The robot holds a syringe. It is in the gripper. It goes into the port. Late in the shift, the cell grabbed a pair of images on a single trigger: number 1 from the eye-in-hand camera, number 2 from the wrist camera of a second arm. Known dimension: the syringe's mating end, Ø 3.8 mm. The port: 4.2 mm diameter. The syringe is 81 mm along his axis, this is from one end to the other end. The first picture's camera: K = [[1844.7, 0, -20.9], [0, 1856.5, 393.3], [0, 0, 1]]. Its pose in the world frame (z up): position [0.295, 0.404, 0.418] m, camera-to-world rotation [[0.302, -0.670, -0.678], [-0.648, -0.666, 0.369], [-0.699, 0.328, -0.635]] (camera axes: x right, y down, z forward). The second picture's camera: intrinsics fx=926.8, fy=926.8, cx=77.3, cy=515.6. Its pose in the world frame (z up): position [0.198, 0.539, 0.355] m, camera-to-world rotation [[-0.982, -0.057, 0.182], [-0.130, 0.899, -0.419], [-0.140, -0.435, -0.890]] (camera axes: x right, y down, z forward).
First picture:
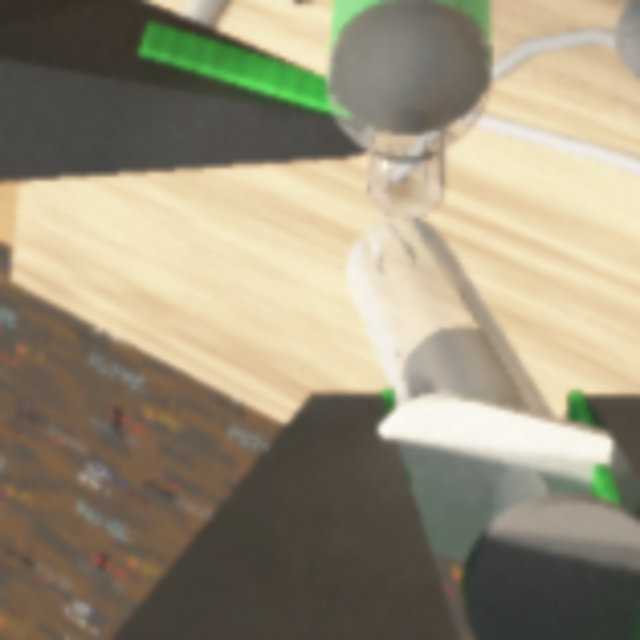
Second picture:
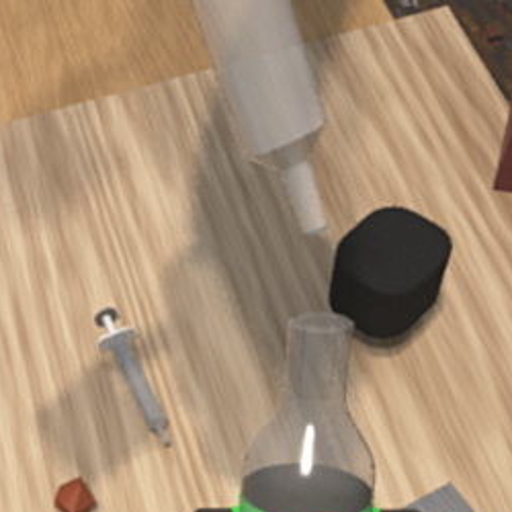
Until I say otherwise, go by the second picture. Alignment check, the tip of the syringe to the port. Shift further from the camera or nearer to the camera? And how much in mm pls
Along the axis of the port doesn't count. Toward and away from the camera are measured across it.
further, 3.2 mm
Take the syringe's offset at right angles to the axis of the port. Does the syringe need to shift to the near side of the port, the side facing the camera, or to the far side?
far
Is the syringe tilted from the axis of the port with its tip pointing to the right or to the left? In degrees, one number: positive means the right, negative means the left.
22
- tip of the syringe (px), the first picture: (384, 236)
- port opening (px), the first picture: (406, 191)
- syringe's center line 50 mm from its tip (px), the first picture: (474, 412)
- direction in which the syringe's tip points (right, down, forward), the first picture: [0.07, -0.34, 0.94]
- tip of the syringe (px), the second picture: (316, 232)
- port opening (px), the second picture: (321, 320)
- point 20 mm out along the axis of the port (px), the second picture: (335, 156)
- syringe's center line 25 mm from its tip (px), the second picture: (245, 19)
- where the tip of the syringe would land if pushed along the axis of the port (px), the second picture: (308, 327)
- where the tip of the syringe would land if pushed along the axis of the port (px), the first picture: (386, 168)
